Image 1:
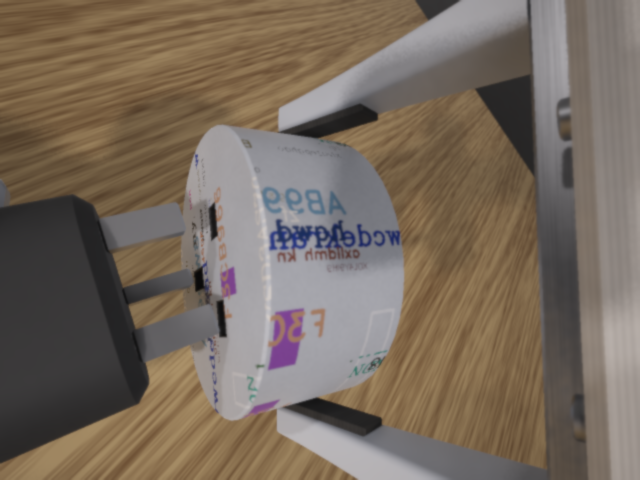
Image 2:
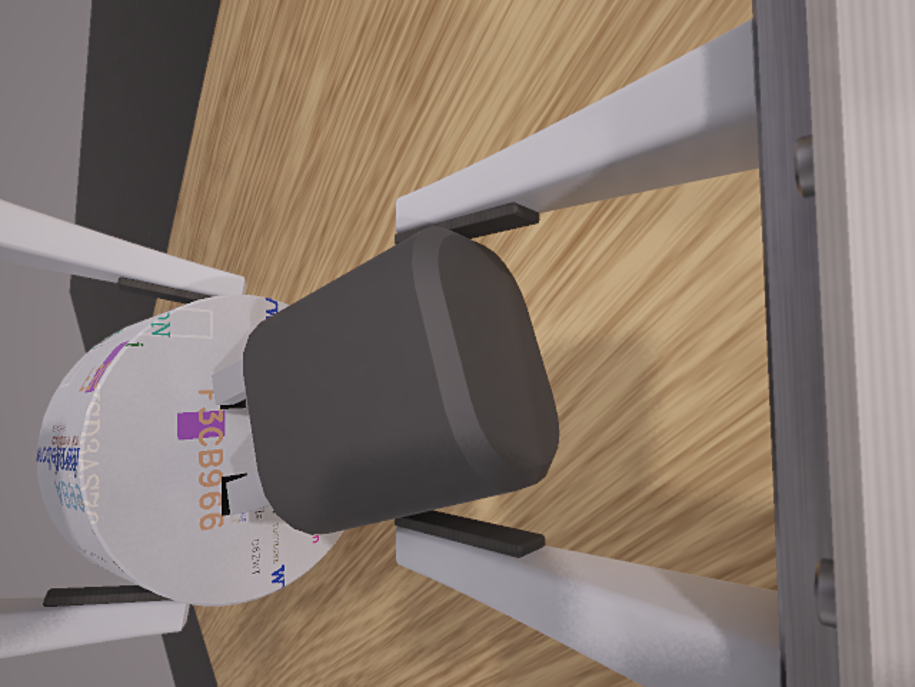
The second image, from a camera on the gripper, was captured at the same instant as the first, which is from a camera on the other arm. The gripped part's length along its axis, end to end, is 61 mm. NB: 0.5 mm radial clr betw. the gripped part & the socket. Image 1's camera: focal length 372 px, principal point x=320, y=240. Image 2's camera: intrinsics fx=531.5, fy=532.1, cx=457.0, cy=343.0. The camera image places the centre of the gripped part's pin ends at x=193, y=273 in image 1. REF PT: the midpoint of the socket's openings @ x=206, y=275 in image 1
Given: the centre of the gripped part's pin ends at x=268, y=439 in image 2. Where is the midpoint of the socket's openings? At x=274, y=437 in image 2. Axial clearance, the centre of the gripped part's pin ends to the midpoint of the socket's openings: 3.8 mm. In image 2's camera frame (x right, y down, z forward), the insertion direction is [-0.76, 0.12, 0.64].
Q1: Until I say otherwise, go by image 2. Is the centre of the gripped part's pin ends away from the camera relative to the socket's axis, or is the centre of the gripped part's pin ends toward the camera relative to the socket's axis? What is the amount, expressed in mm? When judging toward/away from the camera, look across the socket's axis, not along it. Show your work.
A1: Image 2: tip at x=268, y=439, socket at x=274, y=437
Image 1: tip at x=193, y=273, socket at x=206, y=275
Let g be the gap along the axis, d the offset away from image 2's camera, and s the offset downward in image 2
s ≈ 0.4 mm
In image 2 it looks -1.3 mm out along the axis: 0.51 g + 0.86 d = -1.3
In image 1 it looks 2.8 mm out along the axis: 0.97 g + 0.25 d + 0.01 s = 2.8
Solving: g = 3.9 mm, d = -3.8 mm
=> Toward, 3.8 mm
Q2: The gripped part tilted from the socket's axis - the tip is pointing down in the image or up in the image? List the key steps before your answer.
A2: Tip at x=268, y=439
50 mm back along its center line: x=450, y=368
If it were straight, that would be at x=436, y=438
The difference has a component of 72.5 px up in the image
At about 6.13 px/mm, that's 72.5 / 6.13 = 11.8 mm
Its tail end leans asin(11.8 / 50) = 14° that way, so its tip points down in the image
=> Down
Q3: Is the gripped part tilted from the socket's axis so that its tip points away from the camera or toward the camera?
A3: Toward
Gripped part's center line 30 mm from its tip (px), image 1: x=39, y=320
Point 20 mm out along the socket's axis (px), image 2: x=327, y=437
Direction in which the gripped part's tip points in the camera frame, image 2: [-0.80, 0.33, 0.50]
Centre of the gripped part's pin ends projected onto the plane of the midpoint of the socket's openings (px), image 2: x=258, y=439
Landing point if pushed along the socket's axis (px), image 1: x=210, y=272
